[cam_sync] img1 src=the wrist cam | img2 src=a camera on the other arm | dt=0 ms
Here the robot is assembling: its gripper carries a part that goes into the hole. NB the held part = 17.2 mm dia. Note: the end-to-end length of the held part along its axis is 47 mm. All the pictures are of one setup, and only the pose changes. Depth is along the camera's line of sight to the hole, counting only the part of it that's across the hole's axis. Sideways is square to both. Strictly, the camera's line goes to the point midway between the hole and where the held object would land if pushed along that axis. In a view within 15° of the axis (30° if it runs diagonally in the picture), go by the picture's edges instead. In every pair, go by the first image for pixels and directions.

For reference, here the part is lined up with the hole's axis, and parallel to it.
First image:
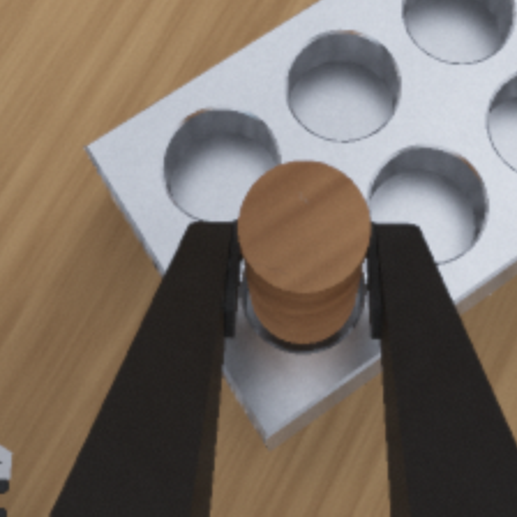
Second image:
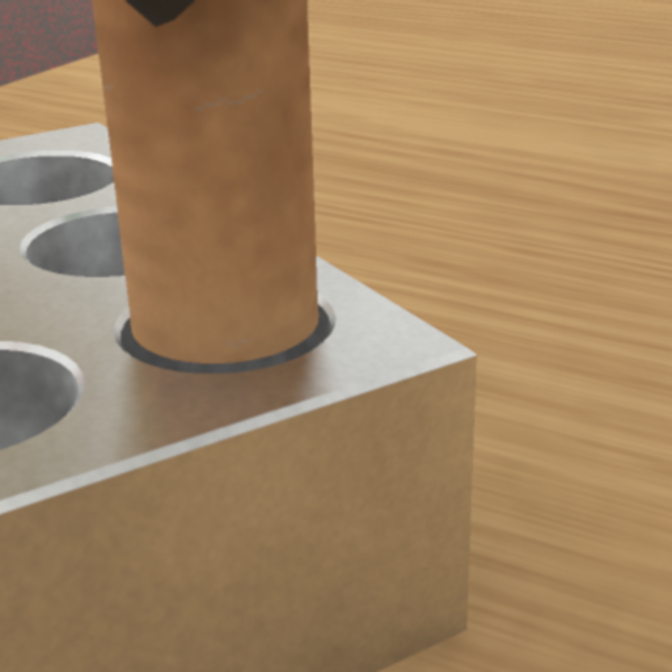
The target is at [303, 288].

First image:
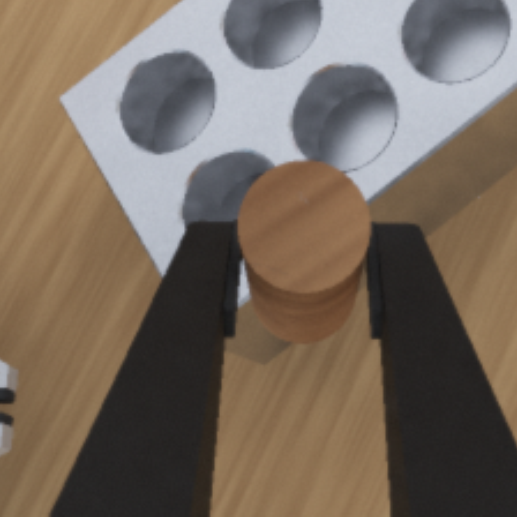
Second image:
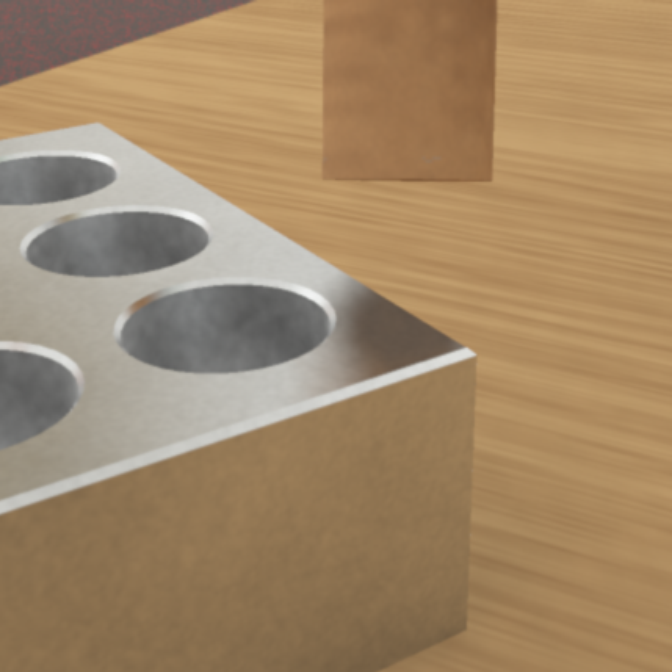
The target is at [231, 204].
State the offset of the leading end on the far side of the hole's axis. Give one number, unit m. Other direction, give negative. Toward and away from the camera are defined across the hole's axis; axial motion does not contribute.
-0.023

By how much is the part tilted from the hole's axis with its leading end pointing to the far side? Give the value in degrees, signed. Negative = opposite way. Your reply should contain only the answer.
18
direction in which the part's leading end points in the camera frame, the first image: [-0.02, 0.41, 0.91]
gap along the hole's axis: 0.008 m

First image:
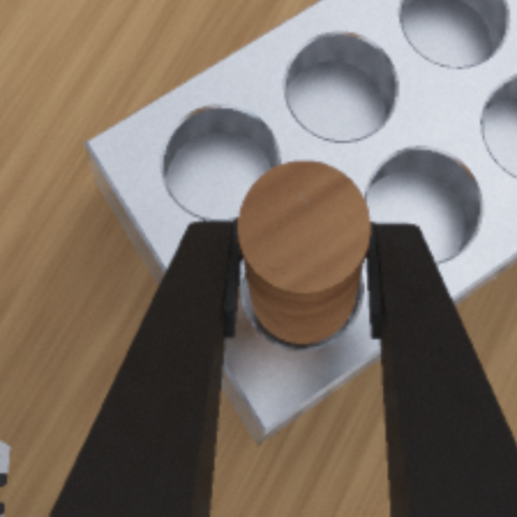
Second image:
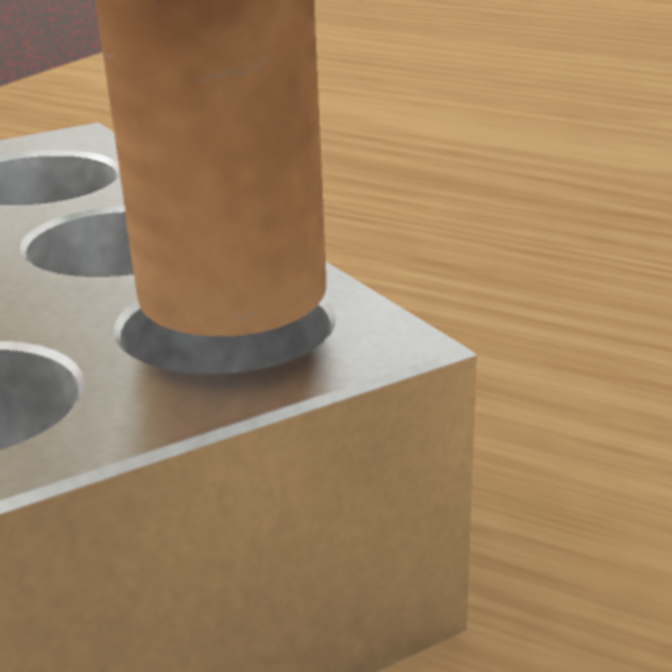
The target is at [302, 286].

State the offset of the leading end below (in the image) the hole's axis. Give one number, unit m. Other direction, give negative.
0.001

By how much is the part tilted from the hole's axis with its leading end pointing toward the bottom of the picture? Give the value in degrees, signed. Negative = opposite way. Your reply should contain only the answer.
0
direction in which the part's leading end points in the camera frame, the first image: [-0.02, 0.41, 0.91]
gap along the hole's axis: 0.003 m

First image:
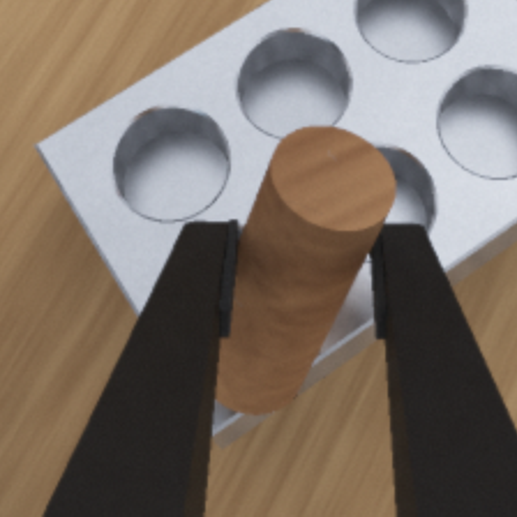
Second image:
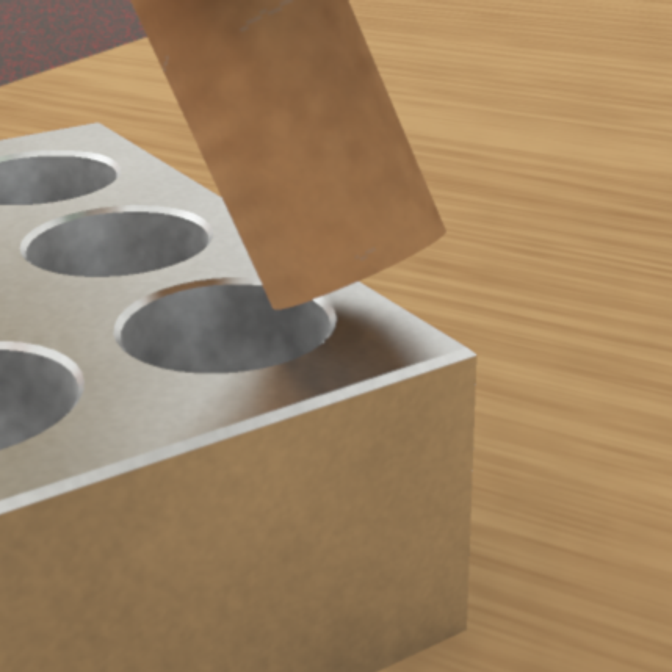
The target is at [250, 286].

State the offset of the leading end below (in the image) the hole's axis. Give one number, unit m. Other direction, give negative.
0.012

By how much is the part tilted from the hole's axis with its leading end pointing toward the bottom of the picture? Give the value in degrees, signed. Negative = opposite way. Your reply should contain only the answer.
23
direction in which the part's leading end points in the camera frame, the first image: [-0.27, 0.72, 0.64]
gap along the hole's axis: 0.005 m

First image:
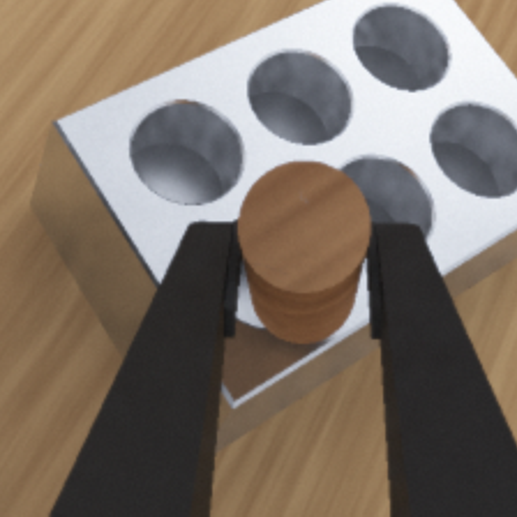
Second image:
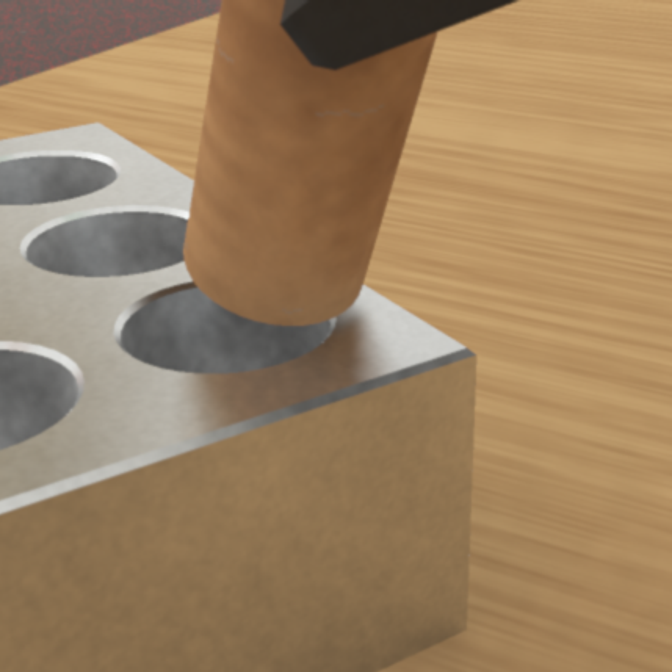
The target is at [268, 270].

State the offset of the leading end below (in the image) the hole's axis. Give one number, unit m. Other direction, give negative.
0.004

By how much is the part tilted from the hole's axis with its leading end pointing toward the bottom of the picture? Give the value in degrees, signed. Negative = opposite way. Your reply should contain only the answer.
-14
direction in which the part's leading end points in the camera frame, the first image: [-0.02, 0.41, 0.91]
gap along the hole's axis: 0.004 m

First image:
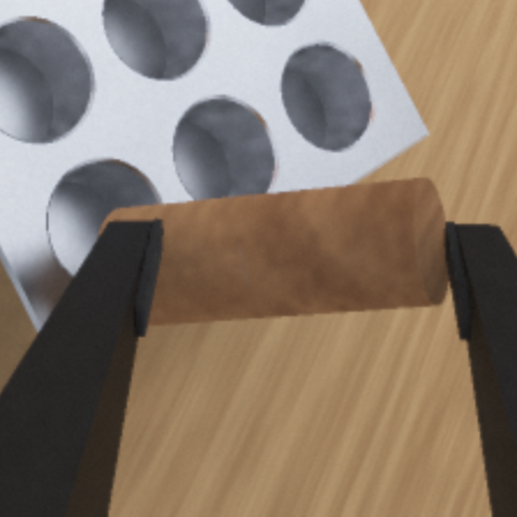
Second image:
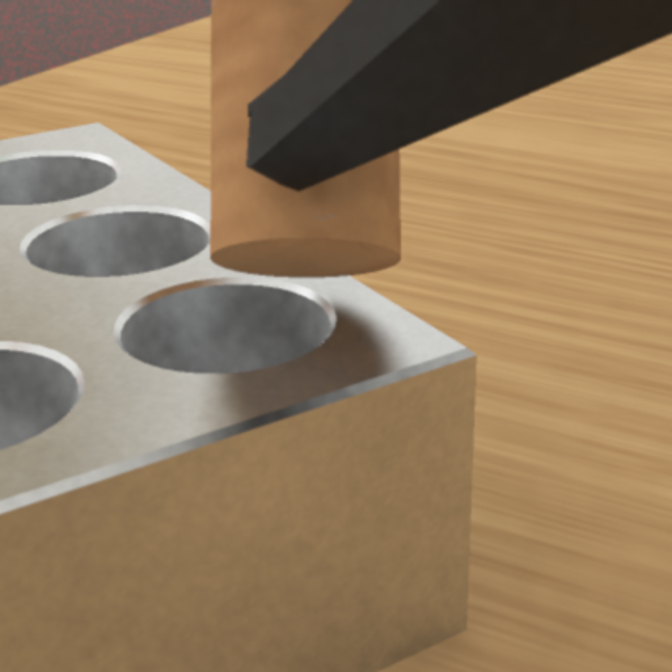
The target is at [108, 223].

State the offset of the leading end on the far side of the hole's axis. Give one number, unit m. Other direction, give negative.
-0.003

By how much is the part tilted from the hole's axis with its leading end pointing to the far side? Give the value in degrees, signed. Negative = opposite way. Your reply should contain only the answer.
-32
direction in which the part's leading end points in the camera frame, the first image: [-0.94, 0.15, 0.32]
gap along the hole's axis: 0.006 m
